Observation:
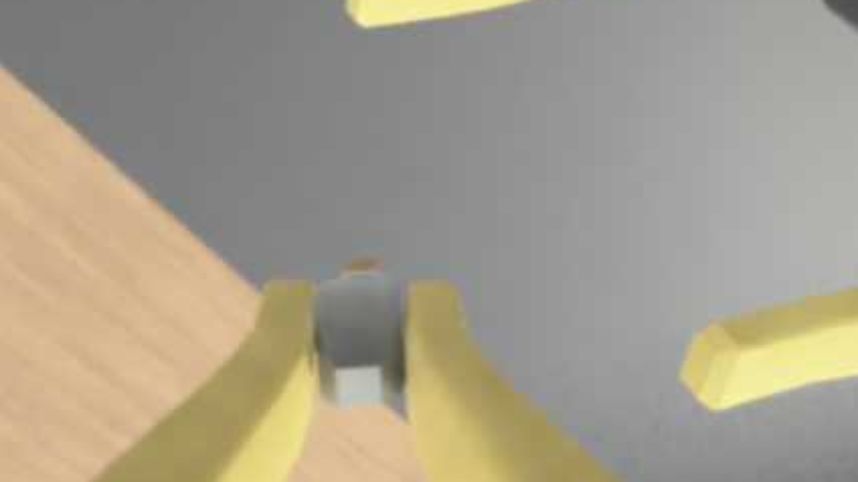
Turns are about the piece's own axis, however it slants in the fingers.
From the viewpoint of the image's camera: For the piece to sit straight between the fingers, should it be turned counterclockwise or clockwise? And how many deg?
clockwise, 5 degrees

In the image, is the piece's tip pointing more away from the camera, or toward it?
away
